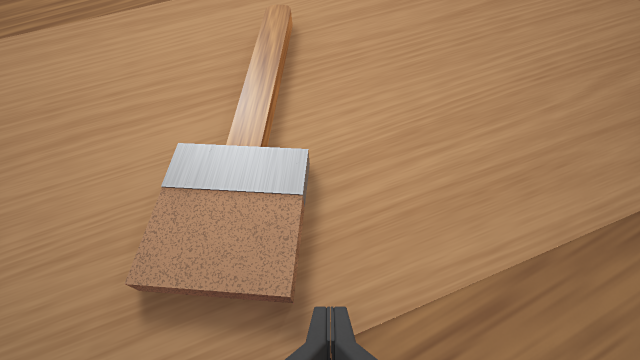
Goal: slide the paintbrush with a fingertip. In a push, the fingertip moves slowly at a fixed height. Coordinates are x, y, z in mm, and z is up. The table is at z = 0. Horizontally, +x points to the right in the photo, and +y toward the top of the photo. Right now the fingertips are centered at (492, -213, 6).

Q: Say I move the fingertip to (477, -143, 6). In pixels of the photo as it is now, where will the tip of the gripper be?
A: (297, 169)

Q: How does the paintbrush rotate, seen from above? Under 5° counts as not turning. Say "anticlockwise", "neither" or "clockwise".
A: neither

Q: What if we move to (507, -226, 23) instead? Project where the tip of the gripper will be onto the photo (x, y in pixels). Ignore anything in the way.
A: (376, 354)

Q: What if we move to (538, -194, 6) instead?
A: (438, 270)

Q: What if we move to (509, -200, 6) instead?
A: (371, 286)
